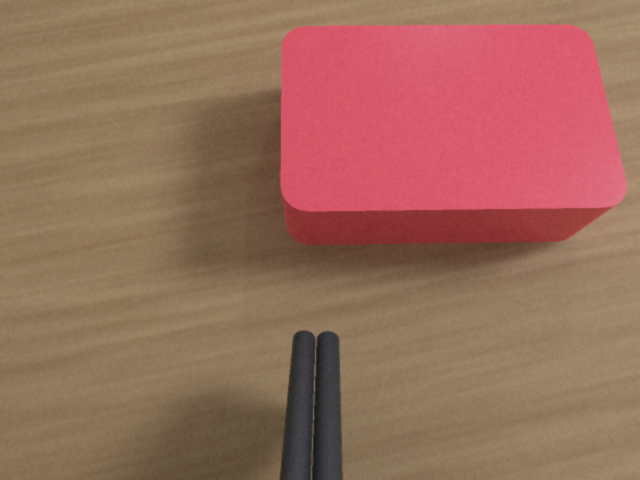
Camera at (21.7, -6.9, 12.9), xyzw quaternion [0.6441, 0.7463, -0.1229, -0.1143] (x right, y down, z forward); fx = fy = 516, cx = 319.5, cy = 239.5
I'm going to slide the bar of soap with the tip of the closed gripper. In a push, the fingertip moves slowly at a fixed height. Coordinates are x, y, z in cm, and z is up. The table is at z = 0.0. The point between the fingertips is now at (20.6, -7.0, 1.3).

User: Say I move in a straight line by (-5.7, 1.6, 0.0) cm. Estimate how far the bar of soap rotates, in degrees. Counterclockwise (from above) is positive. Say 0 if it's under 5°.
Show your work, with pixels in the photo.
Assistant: The push goes from (315, 367) to (411, 151).
In the photo, it goes mostly up.
The center of mass is at (435, 136). Projected to the push's height, it's at (436, 132).
The push's line passes left of the center of mass.
Pushing up, left of the center of mass, turns it clockwise.
Answer: -11

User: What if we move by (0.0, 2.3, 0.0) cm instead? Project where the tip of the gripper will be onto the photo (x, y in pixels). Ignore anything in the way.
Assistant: (420, 383)

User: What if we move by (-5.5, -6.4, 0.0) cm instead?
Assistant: (102, 114)

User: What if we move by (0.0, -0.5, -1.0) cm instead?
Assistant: (292, 368)

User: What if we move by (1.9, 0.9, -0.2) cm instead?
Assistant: (345, 467)
